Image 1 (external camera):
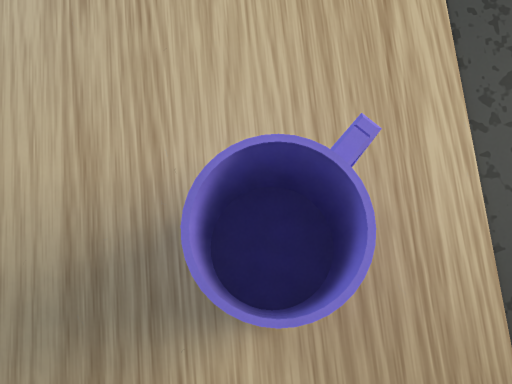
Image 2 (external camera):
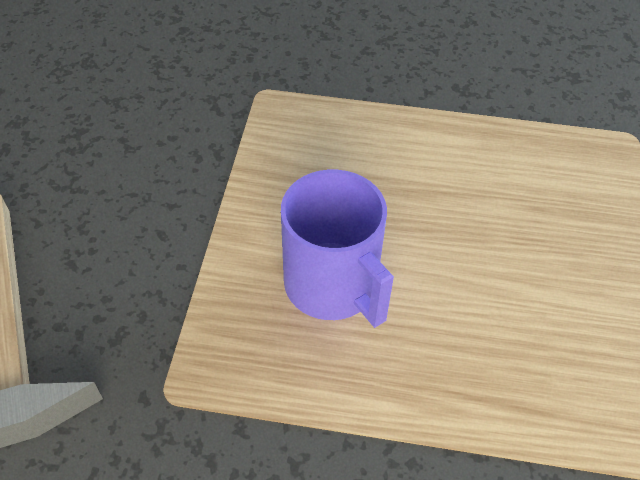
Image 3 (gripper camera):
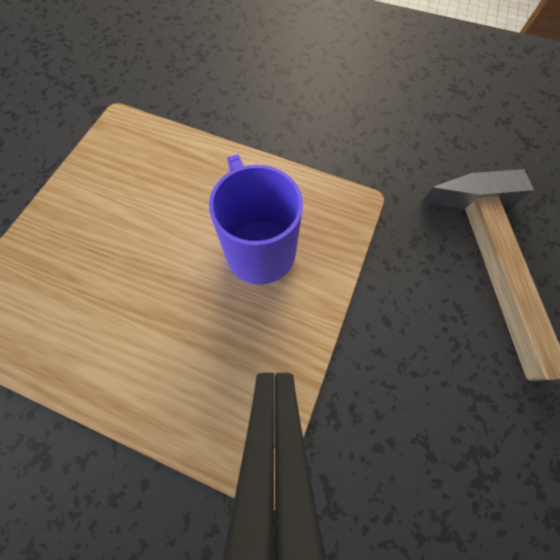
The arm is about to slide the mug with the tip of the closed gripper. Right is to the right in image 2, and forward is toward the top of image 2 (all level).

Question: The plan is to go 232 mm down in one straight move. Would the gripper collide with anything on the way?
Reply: Yes
